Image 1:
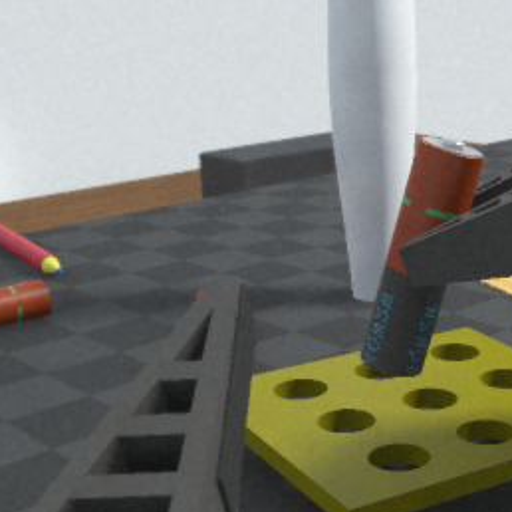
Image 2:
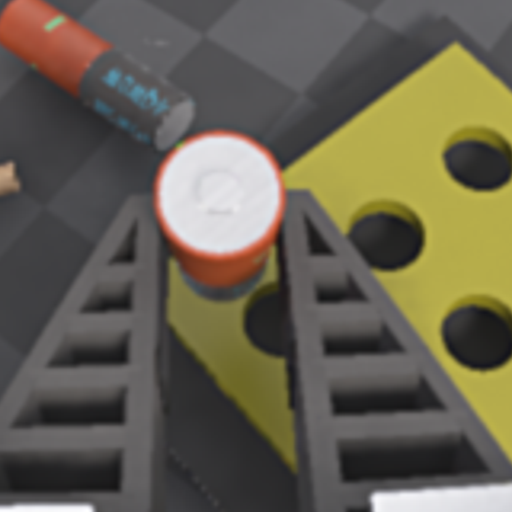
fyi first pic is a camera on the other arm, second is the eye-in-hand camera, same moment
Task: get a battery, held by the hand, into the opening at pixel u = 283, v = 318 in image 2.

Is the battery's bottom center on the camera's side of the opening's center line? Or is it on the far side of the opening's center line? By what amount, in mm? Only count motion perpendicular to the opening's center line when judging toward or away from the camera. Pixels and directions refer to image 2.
Far side, 0.6 mm
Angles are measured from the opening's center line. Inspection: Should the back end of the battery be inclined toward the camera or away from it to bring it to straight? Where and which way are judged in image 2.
The back end should be inclined 15.8° away from the camera.
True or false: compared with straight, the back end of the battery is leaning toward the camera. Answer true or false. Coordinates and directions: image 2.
true
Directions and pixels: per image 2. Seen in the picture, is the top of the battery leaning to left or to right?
right
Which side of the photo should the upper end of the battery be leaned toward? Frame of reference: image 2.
The left.
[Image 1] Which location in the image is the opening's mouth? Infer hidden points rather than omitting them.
(399, 457)
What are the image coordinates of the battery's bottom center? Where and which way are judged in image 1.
(390, 364)
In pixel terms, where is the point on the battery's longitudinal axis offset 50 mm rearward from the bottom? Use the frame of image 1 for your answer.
(452, 146)
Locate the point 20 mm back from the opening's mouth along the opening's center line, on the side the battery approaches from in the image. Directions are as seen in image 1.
(397, 379)
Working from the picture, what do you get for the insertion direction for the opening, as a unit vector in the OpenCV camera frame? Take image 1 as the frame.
[0.00, 0.93, 0.37]
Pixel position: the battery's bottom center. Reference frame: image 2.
(222, 257)
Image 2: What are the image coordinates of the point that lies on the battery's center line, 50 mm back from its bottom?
(219, 193)
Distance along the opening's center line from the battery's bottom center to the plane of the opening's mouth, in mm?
27.6 mm
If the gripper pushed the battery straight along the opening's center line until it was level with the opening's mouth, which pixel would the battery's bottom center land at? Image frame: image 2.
(230, 318)
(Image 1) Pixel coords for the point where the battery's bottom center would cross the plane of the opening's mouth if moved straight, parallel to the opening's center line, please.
(392, 475)
